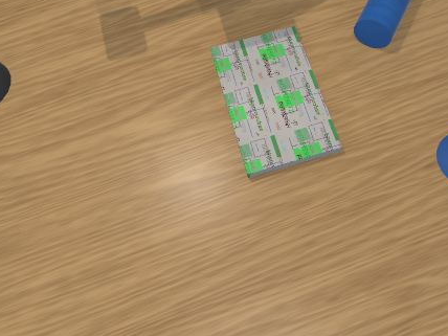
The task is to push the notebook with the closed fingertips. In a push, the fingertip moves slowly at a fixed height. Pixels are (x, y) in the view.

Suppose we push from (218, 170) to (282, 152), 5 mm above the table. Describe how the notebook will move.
It slides, and turns counterclockwise by about 20° (seen from above).
